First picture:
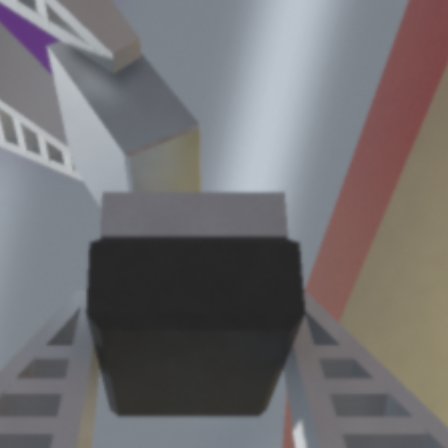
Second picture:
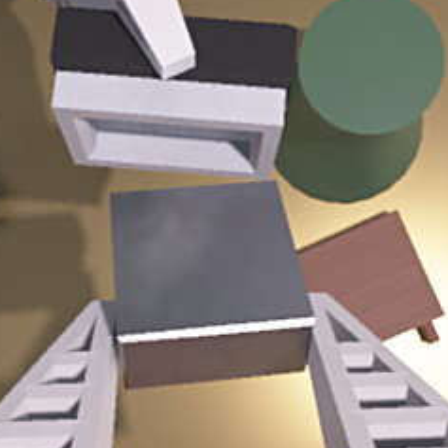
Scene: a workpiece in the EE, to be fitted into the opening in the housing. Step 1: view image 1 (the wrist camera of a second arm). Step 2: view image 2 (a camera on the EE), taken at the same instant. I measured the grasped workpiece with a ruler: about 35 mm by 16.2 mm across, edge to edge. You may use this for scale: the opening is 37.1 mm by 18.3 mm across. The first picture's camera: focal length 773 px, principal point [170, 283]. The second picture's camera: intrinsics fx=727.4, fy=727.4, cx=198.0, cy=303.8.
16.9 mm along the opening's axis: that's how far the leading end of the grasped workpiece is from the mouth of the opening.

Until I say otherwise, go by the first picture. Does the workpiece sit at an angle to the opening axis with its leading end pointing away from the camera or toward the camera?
Toward
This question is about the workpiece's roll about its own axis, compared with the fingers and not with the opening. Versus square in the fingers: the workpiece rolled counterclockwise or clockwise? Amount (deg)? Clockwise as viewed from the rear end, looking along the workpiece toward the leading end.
Clockwise, 1°
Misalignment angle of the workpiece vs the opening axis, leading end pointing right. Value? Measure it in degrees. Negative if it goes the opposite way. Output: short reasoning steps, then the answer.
Leading end at [168, 202]
30 mm back along its center line: [107, 118]
If it were straight, that would be at [168, 88]
The difference has a component of 61.8 px left
At about 4.41 px/mm, that's 61.8 / 4.41 = 14.0 mm
Its rear end leans asin(14.0 / 30) = 28° that way, so its leading end points right
Answer: 28
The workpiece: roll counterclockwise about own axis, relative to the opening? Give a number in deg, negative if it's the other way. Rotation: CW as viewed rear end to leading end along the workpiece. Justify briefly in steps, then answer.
Across its leading end, its midline runs from [136, 216] to [199, 189]
Matched to the opening, that would run from [136, 216] to [199, 189]
So it's rolled about 0°
Answer: 0
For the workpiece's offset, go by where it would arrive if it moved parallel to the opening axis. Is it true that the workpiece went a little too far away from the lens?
Yes
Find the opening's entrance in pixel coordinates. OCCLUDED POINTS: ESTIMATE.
[190, 259]
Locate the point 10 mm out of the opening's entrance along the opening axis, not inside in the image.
[189, 214]
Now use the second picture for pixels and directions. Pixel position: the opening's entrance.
[169, 146]
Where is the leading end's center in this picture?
[193, 212]
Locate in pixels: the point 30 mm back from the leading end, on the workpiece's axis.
[210, 319]
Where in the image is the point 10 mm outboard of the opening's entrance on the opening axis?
[165, 187]
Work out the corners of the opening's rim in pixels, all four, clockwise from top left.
[82, 121], [253, 135], [248, 169], [94, 156]
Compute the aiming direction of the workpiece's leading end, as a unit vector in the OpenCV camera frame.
[-0.11, -0.76, 0.64]
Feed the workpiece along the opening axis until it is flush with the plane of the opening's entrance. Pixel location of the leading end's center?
[200, 141]
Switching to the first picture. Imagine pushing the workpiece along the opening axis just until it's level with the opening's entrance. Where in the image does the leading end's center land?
[168, 275]
